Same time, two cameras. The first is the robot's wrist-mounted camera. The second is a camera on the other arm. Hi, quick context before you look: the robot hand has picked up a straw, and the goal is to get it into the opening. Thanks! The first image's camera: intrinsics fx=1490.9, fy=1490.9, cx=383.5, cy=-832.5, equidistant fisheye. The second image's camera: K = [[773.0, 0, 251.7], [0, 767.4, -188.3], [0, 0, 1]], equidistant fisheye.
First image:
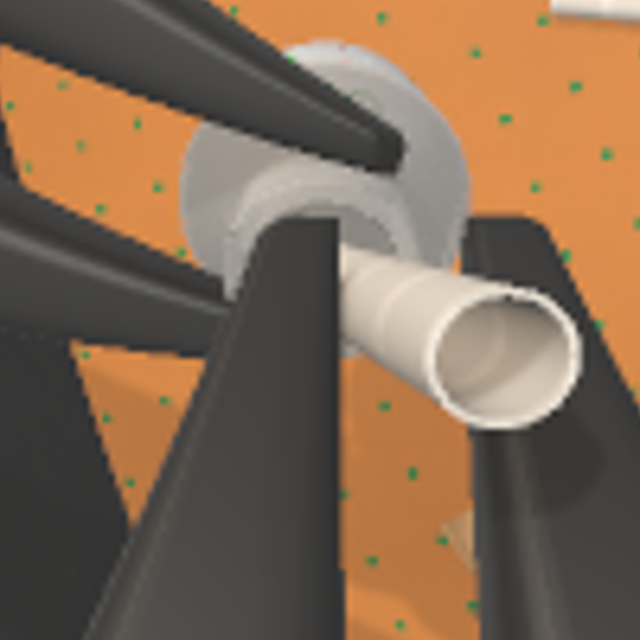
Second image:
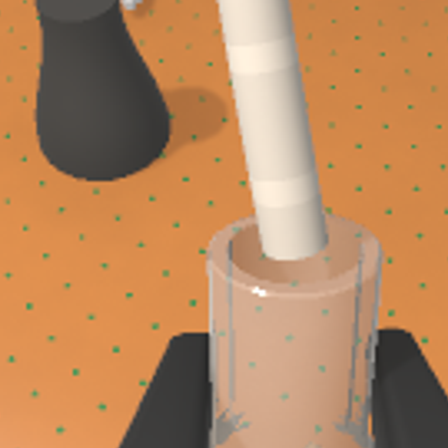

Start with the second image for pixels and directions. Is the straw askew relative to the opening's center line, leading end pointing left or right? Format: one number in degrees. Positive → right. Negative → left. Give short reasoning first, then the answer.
Leading end at (295, 244)
30 mm back along its center line: (256, 16)
If it were straight, that would be at (299, 17)
The difference has a component of 43.8 px left
At about 8.8 px/mm, that's 43.8 / 8.8 = 5.0 mm
Its back end leans asin(5.0 / 30) = 10° that way, so its leading end points right
So: 10
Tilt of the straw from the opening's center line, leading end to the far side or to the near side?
near side
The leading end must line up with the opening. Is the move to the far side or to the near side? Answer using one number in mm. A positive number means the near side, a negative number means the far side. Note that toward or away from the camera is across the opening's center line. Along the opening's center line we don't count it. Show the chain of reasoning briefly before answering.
Leading end at (295, 244), opening at (295, 248)
Gap along the axis ≈ 1.5 mm
Pushed straight in, it lands at (295, 255)
Its miss has a component of 6.7 px to the near side
Scale that way ≈ 4.0 px/mm
Offset = 6.7 / 4.0 = 1.7 mm
So: -1.7
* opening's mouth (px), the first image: (323, 272)
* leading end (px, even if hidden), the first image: (308, 270)
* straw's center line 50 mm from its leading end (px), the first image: (378, 303)
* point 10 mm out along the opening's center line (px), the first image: (322, 289)
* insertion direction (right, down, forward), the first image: [-0.03, 0.52, 0.85]
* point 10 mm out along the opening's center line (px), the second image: (296, 180)
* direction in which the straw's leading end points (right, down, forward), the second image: [0.16, 0.98, -0.10]
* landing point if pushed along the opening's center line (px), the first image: (308, 268)
